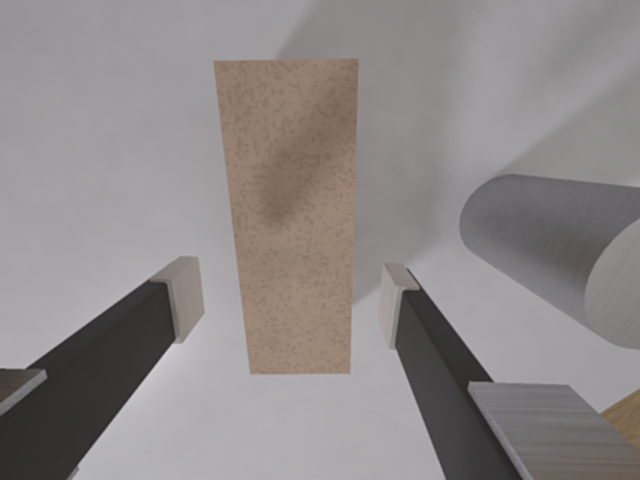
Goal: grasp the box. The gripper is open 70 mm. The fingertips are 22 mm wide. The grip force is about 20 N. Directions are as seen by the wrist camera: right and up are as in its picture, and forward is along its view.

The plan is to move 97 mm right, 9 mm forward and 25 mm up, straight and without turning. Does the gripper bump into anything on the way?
Yes.

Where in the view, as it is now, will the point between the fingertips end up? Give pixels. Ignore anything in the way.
(521, 226)

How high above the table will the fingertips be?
69 mm

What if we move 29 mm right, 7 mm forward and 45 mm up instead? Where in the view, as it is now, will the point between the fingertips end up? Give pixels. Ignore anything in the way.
(361, 179)

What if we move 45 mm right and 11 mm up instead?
(404, 260)

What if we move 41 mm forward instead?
(299, 275)

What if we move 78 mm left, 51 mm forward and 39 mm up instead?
(167, 206)

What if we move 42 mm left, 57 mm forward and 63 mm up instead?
(232, 168)

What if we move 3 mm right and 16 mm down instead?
(299, 330)

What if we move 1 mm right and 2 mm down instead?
(293, 294)
